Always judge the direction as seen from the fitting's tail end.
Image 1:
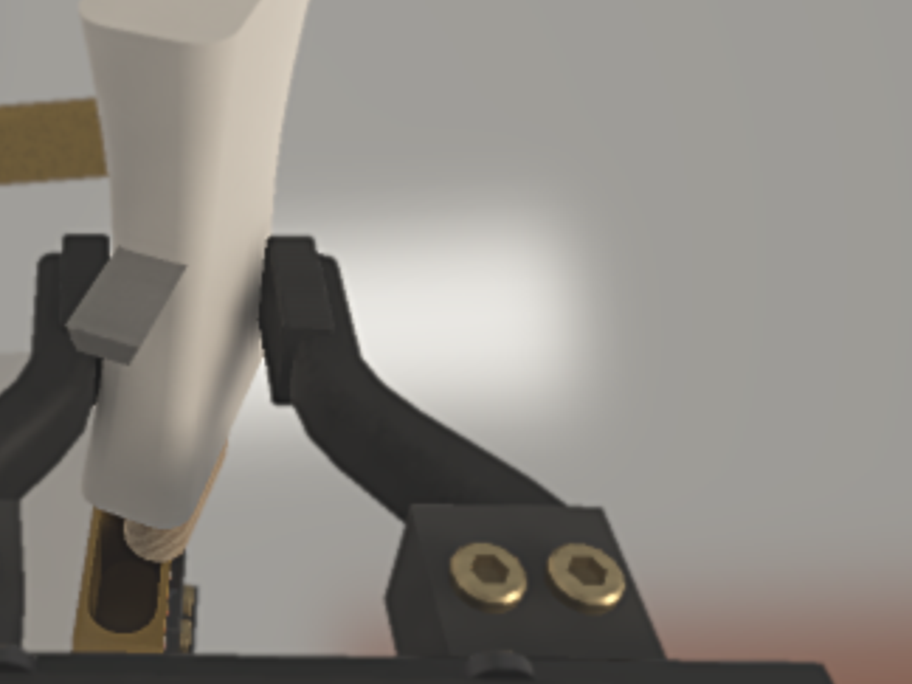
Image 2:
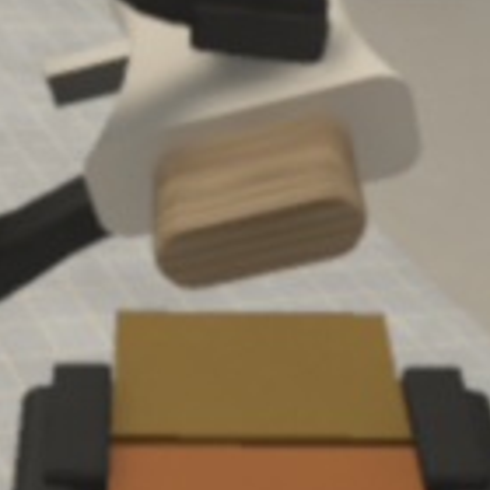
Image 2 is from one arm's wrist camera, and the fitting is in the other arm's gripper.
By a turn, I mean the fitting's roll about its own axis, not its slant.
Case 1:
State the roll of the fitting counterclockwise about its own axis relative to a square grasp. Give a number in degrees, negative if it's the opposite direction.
-23
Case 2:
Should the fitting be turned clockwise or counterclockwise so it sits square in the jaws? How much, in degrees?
23° counterclockwise
